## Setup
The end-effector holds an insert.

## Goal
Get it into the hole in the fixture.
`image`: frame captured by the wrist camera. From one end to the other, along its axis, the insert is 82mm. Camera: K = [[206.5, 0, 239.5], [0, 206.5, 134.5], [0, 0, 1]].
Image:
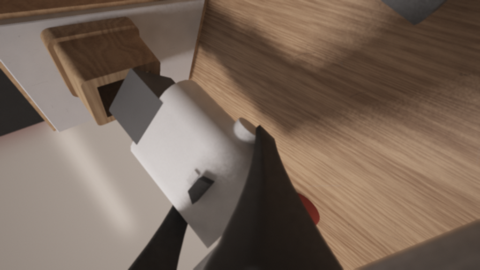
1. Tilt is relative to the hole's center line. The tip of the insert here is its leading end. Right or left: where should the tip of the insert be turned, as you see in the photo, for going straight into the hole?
right

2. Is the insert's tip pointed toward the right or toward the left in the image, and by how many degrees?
Toward the left, 3°

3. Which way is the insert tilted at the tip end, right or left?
Left

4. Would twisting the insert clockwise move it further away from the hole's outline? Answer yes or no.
Yes

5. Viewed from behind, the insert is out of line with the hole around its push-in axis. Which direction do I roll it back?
Counterclockwise

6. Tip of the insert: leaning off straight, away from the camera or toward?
Away

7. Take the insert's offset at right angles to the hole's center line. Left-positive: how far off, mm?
-6.0 mm
